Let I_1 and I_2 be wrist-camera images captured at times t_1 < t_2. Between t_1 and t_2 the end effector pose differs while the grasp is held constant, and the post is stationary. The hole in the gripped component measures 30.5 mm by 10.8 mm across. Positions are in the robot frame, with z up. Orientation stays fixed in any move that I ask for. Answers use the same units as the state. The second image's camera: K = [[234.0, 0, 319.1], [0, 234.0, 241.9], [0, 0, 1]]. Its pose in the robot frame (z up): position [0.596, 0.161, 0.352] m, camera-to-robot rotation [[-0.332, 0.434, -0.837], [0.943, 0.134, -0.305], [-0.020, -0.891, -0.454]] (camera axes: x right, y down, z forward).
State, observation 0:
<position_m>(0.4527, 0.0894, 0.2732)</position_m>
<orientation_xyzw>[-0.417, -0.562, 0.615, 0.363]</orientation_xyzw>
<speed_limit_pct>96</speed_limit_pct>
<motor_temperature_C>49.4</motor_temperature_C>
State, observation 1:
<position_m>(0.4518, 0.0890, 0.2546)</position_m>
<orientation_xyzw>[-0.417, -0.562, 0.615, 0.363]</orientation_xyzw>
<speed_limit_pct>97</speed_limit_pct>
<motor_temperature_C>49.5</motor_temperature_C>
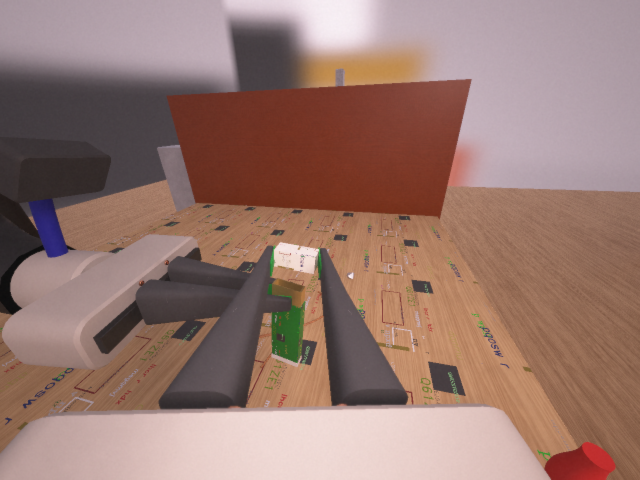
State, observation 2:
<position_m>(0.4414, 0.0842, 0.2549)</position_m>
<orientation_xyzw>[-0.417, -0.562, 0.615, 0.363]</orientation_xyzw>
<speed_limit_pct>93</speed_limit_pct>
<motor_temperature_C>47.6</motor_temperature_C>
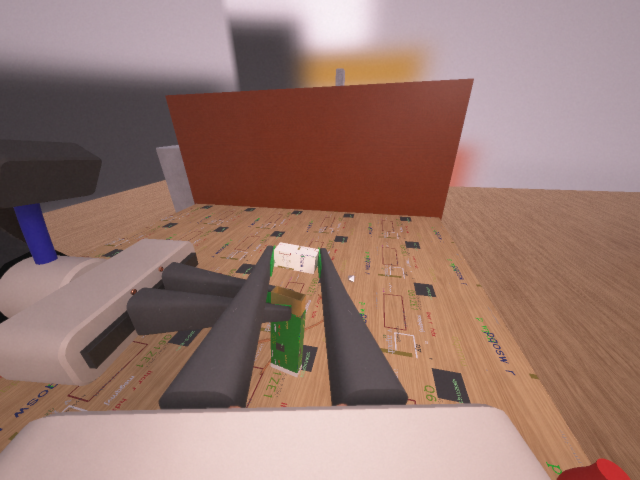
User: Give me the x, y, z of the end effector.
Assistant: (0.4414, 0.0842, 0.2549)
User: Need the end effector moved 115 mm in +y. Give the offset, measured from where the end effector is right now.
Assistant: (0.0000, 0.1150, 0.0000)
